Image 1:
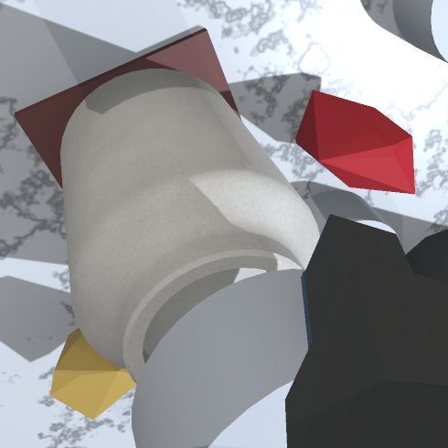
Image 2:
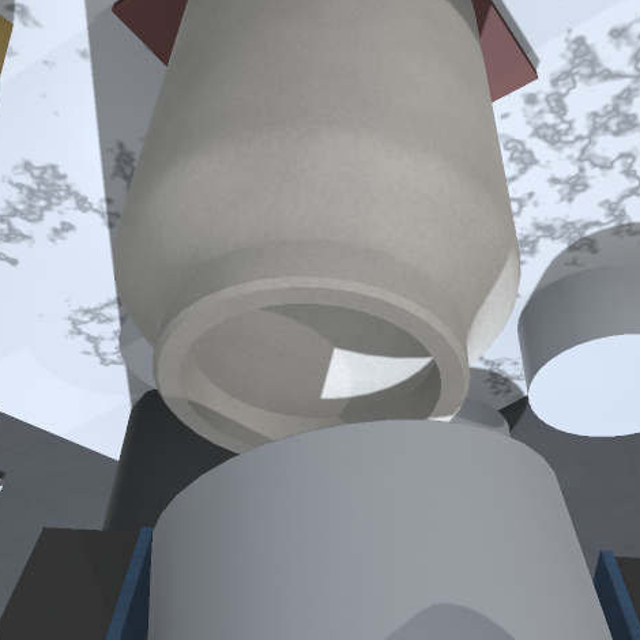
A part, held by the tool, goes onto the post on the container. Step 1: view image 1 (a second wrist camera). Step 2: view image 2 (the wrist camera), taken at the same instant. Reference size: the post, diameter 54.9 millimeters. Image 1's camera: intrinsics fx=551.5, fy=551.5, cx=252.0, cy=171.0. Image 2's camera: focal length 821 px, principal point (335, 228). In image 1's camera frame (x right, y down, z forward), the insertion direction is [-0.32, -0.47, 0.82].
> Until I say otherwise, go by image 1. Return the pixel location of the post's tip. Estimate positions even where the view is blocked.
(226, 335)
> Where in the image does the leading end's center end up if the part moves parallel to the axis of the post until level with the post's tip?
(233, 310)
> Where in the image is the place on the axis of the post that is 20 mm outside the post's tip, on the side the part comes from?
(249, 394)
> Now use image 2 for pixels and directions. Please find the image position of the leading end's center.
(358, 533)
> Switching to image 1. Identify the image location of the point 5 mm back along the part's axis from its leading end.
(275, 403)
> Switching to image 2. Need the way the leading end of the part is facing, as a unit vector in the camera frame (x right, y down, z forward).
[-0.12, -0.69, 0.72]
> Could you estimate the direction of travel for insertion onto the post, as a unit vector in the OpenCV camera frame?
[0.03, -0.70, 0.72]
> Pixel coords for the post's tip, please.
(310, 388)
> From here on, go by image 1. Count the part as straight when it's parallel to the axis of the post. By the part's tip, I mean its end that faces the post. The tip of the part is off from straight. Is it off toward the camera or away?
away
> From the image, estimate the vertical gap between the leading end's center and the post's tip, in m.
0.0259
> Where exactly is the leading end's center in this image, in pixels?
(267, 388)
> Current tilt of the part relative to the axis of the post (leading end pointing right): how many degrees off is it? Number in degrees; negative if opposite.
-4
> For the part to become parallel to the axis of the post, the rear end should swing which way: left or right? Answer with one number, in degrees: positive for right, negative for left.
-4
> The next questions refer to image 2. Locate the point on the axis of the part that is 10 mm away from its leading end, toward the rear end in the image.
(369, 600)
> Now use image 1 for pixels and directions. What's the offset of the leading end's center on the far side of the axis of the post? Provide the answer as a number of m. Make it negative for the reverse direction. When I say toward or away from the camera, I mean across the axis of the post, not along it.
-0.0074
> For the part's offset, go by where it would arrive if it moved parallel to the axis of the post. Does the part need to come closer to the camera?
No.
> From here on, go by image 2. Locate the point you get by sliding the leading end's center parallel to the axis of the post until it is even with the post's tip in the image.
(359, 388)
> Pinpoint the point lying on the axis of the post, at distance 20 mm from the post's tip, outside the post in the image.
(304, 496)
